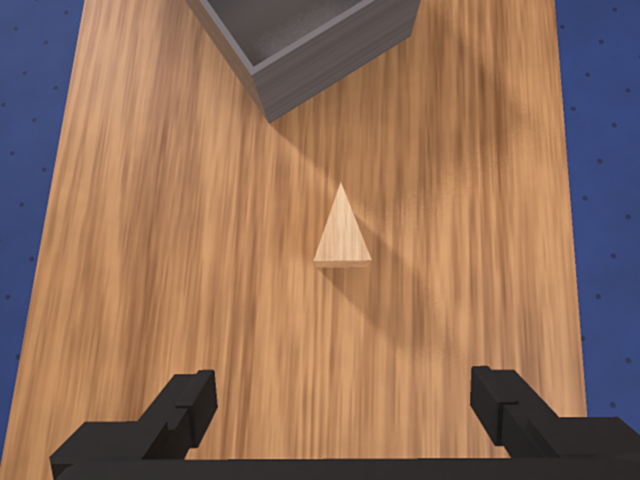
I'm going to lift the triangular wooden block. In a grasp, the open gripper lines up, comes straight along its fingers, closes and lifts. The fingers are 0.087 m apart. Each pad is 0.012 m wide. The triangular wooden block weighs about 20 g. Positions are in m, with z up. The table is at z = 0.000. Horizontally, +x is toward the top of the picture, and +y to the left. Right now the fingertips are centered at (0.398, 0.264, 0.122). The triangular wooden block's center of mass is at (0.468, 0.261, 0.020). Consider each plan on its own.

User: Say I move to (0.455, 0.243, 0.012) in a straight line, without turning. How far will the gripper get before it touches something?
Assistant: All the way

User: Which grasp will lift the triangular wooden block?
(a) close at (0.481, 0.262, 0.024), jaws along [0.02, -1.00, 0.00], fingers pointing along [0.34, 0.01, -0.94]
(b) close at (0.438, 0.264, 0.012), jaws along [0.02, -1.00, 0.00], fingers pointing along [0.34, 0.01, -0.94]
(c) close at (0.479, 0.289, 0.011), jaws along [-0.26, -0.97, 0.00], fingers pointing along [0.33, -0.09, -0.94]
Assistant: (a)

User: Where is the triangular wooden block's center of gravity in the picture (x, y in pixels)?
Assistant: (341, 239)

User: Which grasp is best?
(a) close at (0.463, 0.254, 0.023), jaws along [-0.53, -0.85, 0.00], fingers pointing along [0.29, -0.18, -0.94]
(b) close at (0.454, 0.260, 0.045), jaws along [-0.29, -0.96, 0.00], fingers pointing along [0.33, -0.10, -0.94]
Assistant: (a)

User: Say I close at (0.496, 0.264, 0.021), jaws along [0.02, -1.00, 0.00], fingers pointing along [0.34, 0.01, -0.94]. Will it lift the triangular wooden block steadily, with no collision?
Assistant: Yes.

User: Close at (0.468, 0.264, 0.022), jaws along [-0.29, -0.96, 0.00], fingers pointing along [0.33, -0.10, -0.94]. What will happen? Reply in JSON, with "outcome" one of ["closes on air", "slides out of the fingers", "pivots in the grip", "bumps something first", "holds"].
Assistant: {"outcome": "holds"}
